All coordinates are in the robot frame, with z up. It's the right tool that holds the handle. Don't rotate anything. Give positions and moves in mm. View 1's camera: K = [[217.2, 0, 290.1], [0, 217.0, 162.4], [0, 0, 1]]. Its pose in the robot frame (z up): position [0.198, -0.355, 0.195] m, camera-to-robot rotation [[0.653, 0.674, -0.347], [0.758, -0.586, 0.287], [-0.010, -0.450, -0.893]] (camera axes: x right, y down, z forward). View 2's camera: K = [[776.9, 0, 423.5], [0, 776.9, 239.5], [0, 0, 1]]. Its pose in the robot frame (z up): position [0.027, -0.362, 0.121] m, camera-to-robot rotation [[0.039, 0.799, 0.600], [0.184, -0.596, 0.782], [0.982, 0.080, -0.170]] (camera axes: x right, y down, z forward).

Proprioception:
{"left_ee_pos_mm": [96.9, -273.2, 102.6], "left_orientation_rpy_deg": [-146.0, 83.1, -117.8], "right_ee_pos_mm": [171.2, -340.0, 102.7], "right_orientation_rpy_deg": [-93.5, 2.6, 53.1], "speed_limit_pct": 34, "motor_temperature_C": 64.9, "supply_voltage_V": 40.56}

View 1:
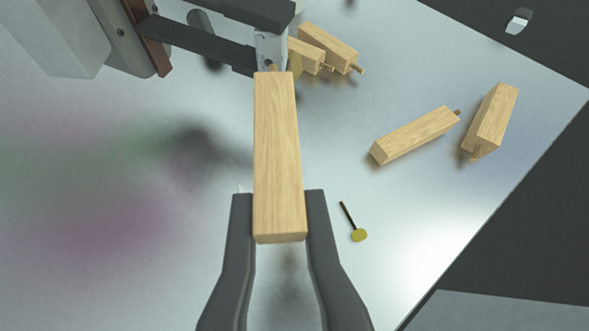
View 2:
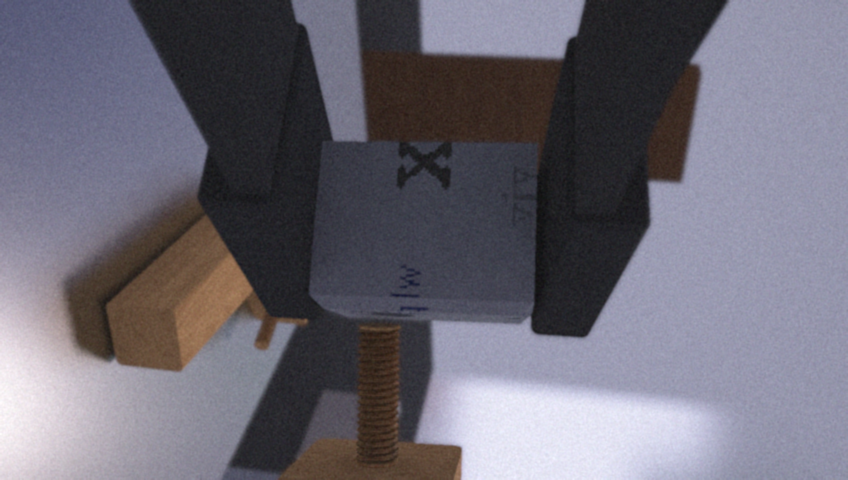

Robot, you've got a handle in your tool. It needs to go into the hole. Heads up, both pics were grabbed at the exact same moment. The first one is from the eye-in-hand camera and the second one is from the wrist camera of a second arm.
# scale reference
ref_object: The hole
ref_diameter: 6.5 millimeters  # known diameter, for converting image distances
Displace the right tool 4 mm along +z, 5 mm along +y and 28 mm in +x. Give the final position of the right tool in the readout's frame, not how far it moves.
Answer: [199.2, -335.0, 106.7]
